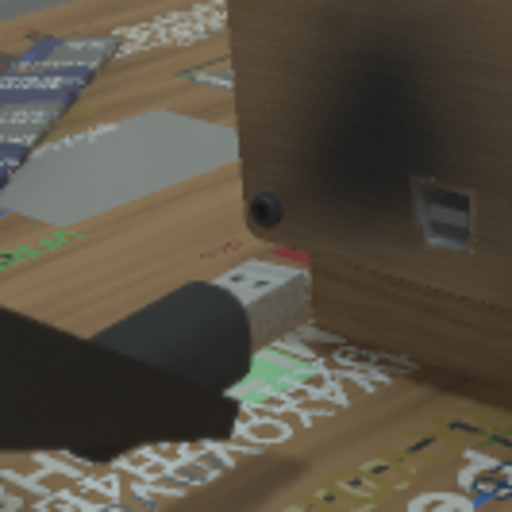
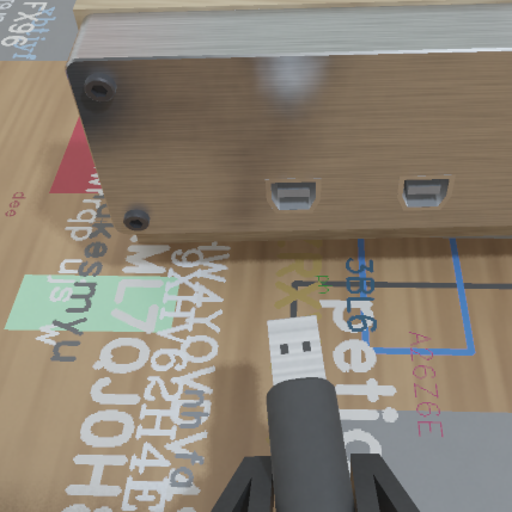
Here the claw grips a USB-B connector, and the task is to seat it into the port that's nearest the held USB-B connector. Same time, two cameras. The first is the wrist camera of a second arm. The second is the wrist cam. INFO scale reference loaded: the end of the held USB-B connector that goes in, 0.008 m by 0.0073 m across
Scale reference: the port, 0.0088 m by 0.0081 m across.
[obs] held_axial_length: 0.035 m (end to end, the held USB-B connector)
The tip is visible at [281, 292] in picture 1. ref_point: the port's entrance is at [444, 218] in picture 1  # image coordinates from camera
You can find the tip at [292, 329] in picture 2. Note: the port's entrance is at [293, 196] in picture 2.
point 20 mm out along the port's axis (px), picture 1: [343, 269]
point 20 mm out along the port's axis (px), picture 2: [294, 278]
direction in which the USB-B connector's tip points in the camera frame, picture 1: [0.56, -0.33, 0.76]
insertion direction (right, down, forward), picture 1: [0.64, -0.32, 0.70]
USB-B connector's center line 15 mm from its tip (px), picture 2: [303, 415]
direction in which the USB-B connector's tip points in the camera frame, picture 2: [-0.11, -0.69, 0.72]
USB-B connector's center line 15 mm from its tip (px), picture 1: [200, 340]
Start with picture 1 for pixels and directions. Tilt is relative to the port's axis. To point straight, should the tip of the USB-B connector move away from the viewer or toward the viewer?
toward
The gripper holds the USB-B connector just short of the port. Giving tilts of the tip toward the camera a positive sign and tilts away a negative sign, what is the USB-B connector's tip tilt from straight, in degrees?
-5°
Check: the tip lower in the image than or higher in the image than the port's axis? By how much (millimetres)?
0.9 mm higher
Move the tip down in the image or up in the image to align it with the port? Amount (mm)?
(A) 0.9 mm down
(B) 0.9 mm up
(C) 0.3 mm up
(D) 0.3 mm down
A
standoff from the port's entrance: 30.7 mm
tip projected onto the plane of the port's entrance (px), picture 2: [290, 193]
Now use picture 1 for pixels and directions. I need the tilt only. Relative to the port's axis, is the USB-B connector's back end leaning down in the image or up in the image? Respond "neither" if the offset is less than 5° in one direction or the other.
neither
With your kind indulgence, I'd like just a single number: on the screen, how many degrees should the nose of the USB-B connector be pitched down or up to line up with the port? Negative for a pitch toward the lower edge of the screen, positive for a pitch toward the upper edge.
-3°
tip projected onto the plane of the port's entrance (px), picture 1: [440, 212]
